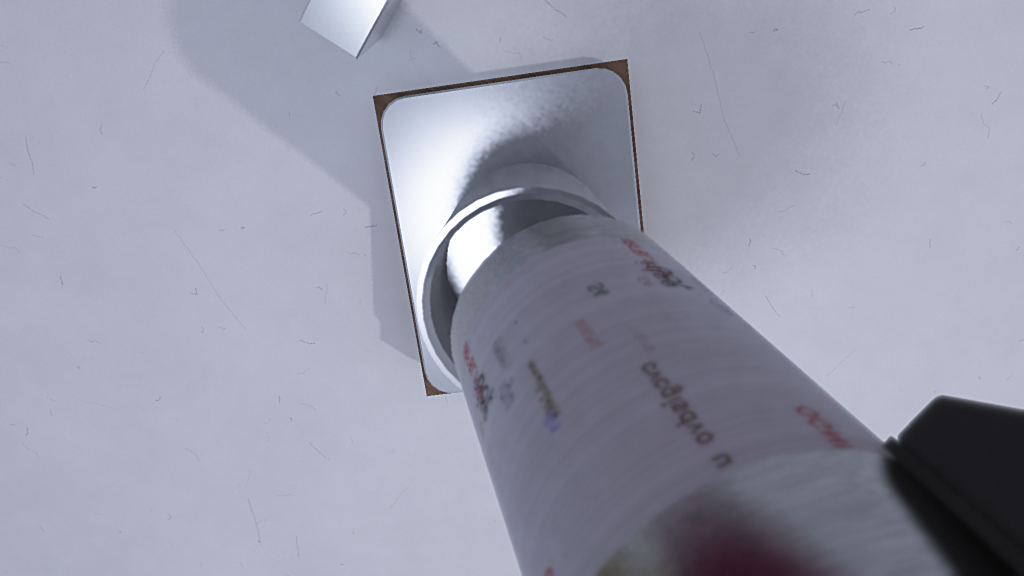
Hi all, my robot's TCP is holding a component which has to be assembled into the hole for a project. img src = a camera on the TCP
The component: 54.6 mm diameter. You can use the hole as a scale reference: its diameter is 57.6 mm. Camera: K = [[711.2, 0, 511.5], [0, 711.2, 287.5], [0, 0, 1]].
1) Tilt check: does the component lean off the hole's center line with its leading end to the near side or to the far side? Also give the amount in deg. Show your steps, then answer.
Leading end at (566, 324)
50 mm back along its center line: (656, 461)
If it were straight, that would be at (586, 414)
The difference has a component of 63.5 px to the far side
At about 5.53 px/mm, that's 63.5 / 5.53 = 11.5 mm
Its back end leans asin(11.5 / 50) = 13° that way, so its leading end points to the near side
Answer: Near side, 13 degrees
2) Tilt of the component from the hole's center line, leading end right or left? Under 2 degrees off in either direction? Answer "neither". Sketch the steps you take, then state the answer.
Leading end at (566, 324)
50 mm back along its center line: (656, 461)
If it were straight, that would be at (586, 414)
The difference has a component of 64.2 px right
At about 6.07 px/mm, that's 64.2 / 6.07 = 10.6 mm
Its back end leans asin(10.6 / 50) = 12° that way, so its leading end points left
Answer: Left
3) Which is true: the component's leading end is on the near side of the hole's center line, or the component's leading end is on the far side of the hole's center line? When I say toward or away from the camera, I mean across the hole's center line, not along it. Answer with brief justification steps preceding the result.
Leading end at (566, 324), hole at (533, 304)
Gap along the axis ≈ 31.6 mm
Pushed straight in, it lands at (558, 290)
Its miss has a component of 10.7 px to the near side
Scale that way ≈ 3.52 px/mm
Offset = 10.7 / 3.52 = 3.0 mm
Answer: Near side
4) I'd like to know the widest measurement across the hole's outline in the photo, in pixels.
209 px
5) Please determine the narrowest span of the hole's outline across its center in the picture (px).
200 px
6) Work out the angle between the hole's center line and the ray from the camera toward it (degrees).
15 degrees
